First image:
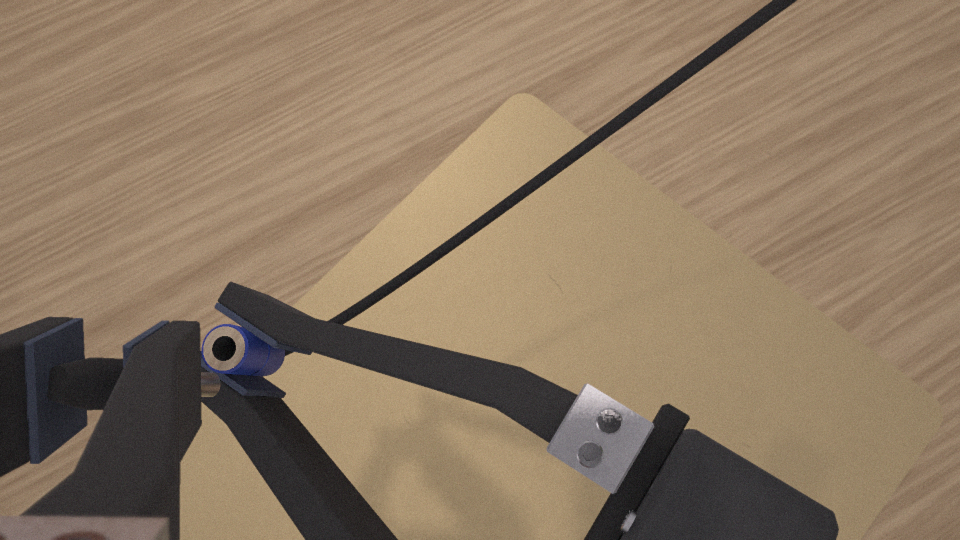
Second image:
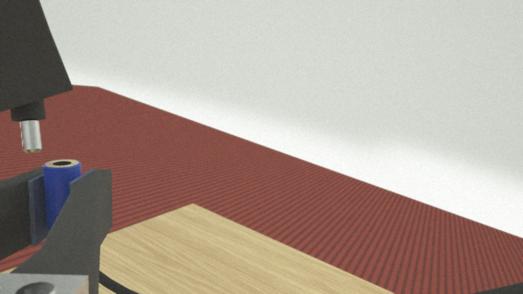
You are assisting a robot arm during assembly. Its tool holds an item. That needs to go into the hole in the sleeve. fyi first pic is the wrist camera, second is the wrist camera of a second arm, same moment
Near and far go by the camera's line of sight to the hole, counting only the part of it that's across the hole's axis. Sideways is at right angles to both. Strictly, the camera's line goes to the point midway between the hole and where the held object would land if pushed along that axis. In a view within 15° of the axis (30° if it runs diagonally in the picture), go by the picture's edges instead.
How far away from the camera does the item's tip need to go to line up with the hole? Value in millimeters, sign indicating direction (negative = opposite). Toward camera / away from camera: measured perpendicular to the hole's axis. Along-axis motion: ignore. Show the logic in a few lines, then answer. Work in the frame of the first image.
The first image: leading end at [213, 384], hole at [224, 348]
The second image: leading end at [32, 152], hole at [62, 163]
Let g be the gap along the axis, d the offset away from the first image's camera, and s the offset downward in the first image
s ≈ 8.5 mm
In the first image it looks 0.7 mm out along the axis: 0.45 g + 0.89 d - 0.05 s = 0.7
In the second image it looks 4.3 mm out along the axis: 0.97 g + 0.25 d - 0.01 s = 4.3
Solving: g = 4.8 mm, d = -1.2 mm
Answer: 1.2
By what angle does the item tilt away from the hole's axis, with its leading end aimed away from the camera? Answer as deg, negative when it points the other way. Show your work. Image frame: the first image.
If it were straight, the item would be seen about 27° from end-on
It's seen about 44° from end-on
Its back end leans 44 - 27 = 17° away from the camera, so its leading end points toward the camera
Answer: -17
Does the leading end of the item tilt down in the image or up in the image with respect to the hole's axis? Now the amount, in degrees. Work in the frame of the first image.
up, 2 deg
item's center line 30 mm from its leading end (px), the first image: [99, 383]
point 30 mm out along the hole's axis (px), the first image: [153, 338]
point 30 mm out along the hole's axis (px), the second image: [56, 75]
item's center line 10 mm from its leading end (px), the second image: [29, 122]
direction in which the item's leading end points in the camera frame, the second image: [0.12, 0.99, -0.02]
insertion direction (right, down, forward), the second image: [-0.05, 0.97, 0.22]
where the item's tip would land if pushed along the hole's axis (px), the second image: [33, 166]
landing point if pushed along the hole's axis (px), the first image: [223, 385]
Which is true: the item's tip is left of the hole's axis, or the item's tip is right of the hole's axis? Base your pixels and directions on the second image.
left
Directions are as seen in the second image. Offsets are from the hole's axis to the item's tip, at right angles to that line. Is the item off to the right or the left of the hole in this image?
The left
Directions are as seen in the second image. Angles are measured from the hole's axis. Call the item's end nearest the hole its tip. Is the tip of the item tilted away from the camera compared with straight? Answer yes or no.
no
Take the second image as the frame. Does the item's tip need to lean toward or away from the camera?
It needs to lean away from the camera.
